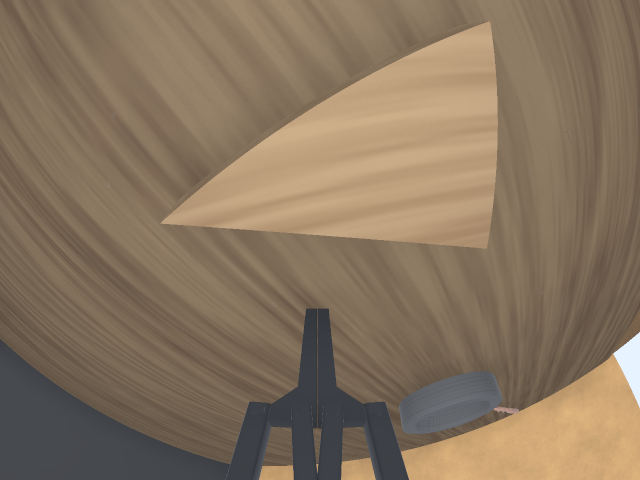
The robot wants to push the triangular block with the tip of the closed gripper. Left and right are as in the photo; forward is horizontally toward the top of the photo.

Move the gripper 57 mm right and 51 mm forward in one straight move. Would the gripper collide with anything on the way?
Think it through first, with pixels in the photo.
Path of the gripper's tip: [317, 314] to [468, 221]
Height above the table: 6 mm to 6 mm
After 65 mm, a finger hits the triangular block at [468, 245].
Answer: Yes.

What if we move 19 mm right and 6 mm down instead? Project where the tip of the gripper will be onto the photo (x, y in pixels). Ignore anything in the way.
[356, 304]

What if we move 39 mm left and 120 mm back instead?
[269, 402]

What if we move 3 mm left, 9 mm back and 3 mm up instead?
[311, 330]
